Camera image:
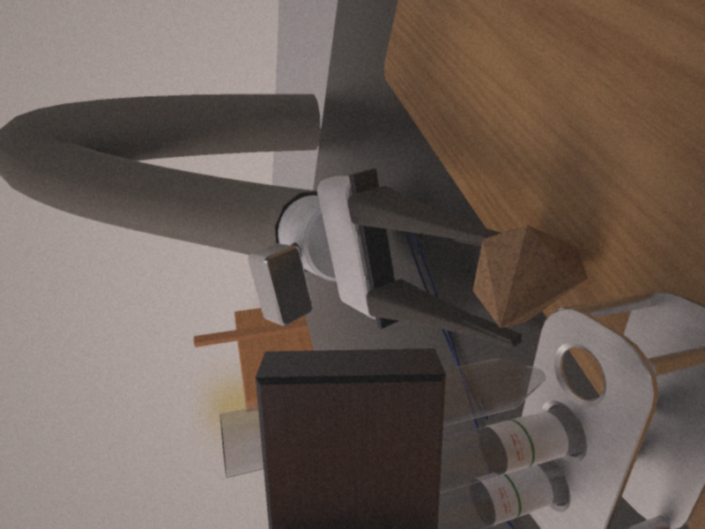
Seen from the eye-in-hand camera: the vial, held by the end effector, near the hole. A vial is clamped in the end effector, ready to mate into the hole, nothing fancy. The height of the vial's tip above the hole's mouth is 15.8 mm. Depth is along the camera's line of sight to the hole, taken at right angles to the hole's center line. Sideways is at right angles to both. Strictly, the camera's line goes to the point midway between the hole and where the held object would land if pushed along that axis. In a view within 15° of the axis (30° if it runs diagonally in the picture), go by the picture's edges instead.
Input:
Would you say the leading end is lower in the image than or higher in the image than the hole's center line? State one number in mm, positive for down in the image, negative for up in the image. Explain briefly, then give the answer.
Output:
Leading end at (541, 375), hole at (578, 374)
Gap along the axis ≈ 15.8 mm
Pushed straight in, it lands at (582, 366)
Its miss has a component of 7.2 px up in the image
Scale that way ≈ 3.42 px/mm
Offset = 7.2 / 3.42 = 2.1 mm
Final answer: -2.1

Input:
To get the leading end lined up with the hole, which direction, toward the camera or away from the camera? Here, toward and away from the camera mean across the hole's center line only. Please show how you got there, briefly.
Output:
Leading end at (541, 375), hole at (578, 374)
Gap along the axis ≈ 15.8 mm
Pushed straight in, it lands at (582, 366)
Its miss has a component of 6.9 px toward the camera
Scale that way ≈ 2.35 px/mm
Offset = 6.9 / 2.35 = 2.9 mm
Final answer: away

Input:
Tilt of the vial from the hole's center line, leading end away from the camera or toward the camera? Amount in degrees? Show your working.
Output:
Leading end at (541, 375)
50 mm back along its center line: (389, 408)
If it were straight, that would be at (389, 409)
The difference has a component of 0.0 px away from the camera
At about 1.24 px/mm, that's 0.0 / 1.24 = 0.0 mm
Its tail end leans asin(0.0 / 50) = 0° that way
Final answer: 0°
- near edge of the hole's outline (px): (598, 369)
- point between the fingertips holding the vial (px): (351, 405)
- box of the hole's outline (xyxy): [557, 347, 601, 401]
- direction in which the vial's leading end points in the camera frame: [0.95, -0.10, 0.29]
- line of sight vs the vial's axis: 52°
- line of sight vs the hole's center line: 48°
